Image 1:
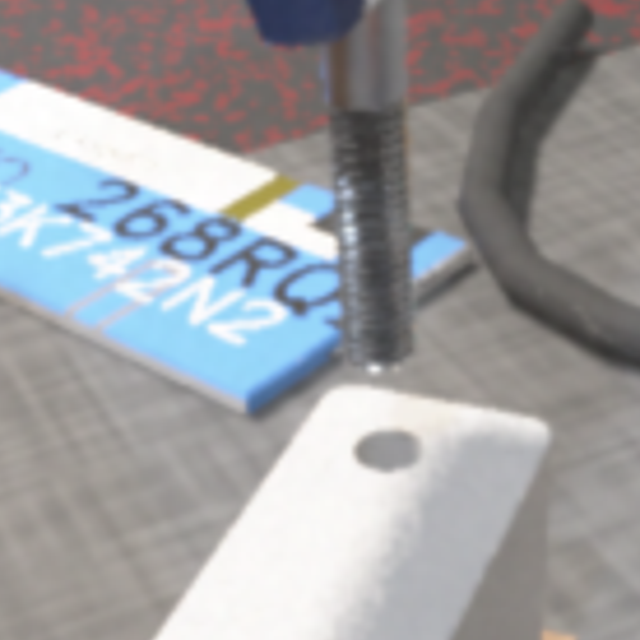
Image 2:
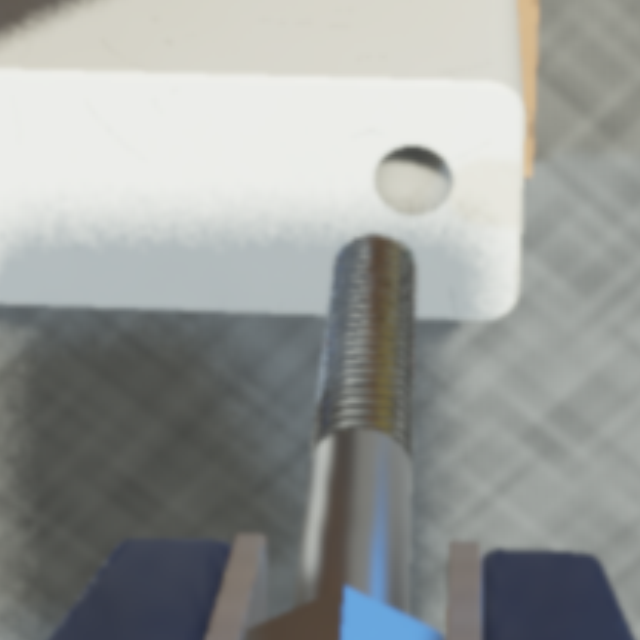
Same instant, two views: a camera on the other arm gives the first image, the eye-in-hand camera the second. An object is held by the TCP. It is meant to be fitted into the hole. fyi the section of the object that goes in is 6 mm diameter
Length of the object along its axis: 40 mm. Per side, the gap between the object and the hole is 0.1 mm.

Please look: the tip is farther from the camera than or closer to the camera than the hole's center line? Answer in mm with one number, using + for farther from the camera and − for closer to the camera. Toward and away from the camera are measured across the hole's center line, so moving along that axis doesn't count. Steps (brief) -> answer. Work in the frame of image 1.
Image 1: tip at (379, 352), hole at (388, 450)
Image 2: tip at (374, 267), hole at (413, 180)
Let g be the gap along the axis, d the offset away from image 1's camera, and s the offset to the right in image 1
s ≈ -0.4 mm
In image 1 it looks 7.7 mm out along the axis: 0.8 g + 0.6 d = 7.7
In image 2 it looks -2.2 mm across the axis (right is positive): 0.9 d + 0.44 s = -2.2
Solving: g = 11.3 mm, d = -2.2 mm
Answer: -2.2
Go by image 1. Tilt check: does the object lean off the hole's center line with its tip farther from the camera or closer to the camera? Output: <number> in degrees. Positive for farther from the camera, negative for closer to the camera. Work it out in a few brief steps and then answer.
Tip at (379, 352)
20 mm back along its center line: (366, 105)
If it were straight, that would be at (368, 109)
The difference has a component of 3.6 px farther from the camera
At about 6.29 px/mm, that's 3.6 / 6.29 = 0.6 mm
Its rear end leans asin(0.6 / 20) = 2° that way, so its tip points closer to the camera
Answer: -2
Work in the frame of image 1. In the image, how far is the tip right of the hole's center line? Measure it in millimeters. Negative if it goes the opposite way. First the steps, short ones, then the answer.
Tip at (379, 352), hole at (388, 450)
Gap along the axis ≈ 11.3 mm
Pushed straight in, it lands at (384, 466)
Its miss has a component of 4.7 px left
Scale that way ≈ 11.88 px/mm
Offset = 4.7 / 11.88 = 0.4 mm
Answer: -0.4
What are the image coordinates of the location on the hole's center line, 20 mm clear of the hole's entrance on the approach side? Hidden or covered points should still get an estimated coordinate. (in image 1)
(379, 237)
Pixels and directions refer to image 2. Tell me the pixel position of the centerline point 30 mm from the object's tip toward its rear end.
(352, 591)
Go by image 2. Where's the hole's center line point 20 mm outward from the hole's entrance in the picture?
(401, 338)
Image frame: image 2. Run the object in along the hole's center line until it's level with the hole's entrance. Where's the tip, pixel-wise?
(384, 185)
